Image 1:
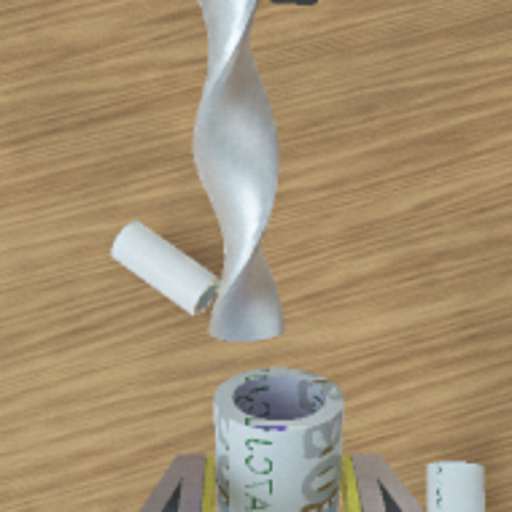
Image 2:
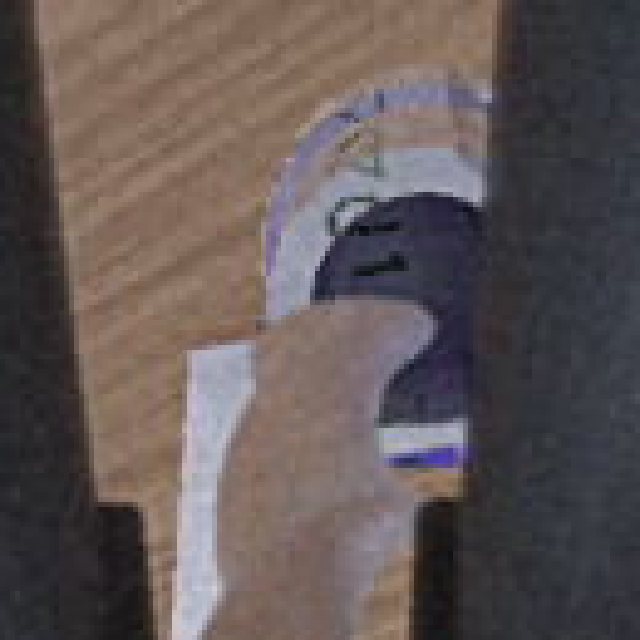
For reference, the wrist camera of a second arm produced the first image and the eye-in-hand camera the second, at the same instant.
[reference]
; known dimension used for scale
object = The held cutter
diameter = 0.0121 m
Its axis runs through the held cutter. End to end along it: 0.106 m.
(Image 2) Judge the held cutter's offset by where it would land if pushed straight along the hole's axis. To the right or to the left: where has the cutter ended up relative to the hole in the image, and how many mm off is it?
To the left, 5.3 mm
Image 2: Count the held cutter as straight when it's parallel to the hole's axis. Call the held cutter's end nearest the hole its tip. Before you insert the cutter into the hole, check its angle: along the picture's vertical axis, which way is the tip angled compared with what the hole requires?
Up
